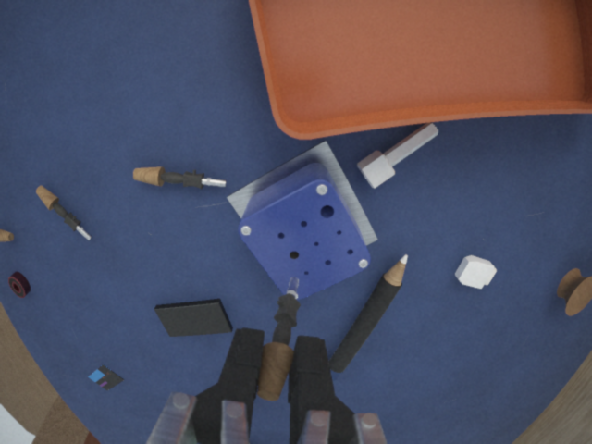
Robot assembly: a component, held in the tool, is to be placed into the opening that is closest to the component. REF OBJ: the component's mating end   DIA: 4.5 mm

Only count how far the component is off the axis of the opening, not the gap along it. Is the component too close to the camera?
No.
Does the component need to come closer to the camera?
Yes.
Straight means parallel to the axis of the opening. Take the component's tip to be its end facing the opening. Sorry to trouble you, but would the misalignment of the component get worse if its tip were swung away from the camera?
No
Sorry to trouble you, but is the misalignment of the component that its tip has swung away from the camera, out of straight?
No
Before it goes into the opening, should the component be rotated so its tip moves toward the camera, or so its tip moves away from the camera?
It should be rotated so its tip moves away from the camera.
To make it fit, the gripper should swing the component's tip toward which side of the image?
Left
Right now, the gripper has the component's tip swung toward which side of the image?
Right
